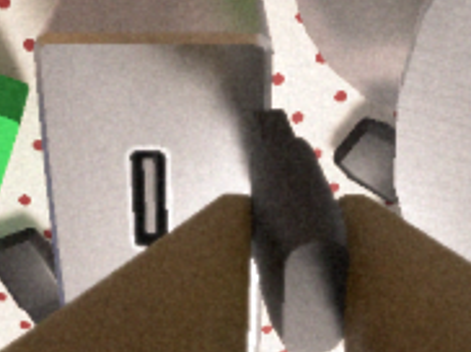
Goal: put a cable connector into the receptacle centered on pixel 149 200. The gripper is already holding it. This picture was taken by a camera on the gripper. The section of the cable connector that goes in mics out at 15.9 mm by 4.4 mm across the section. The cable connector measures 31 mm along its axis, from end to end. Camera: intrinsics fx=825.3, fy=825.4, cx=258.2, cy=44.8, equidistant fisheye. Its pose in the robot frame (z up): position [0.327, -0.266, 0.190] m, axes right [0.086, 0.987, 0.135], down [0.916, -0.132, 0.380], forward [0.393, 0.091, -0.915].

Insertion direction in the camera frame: [-0.07, -0.38, 0.92]
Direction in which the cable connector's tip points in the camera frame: [-0.15, -0.34, 0.93]

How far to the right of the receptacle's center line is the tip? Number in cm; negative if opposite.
1.66

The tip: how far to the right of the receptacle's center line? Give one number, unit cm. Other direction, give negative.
1.66
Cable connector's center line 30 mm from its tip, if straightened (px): (289, 303)
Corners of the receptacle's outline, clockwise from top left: (129, 150), (166, 150), (168, 247), (134, 247)

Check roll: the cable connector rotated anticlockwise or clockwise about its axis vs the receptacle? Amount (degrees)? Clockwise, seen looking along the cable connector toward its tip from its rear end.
Anticlockwise, 1°
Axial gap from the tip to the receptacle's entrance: 0.23 cm

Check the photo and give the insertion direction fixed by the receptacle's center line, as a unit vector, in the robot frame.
[0.01, 0.07, -1.00]
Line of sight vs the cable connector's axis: 30°

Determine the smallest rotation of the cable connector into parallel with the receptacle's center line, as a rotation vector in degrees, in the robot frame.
[5, 2, 0]
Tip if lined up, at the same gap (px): (148, 209)
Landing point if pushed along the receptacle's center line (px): (266, 152)

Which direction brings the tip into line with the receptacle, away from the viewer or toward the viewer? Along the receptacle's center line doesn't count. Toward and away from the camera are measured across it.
Away

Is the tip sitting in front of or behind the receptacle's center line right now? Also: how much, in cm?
In front, 0.76 cm

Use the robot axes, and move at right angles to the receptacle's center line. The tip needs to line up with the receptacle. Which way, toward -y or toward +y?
-y

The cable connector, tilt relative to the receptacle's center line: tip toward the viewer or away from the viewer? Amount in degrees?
Away, 2°
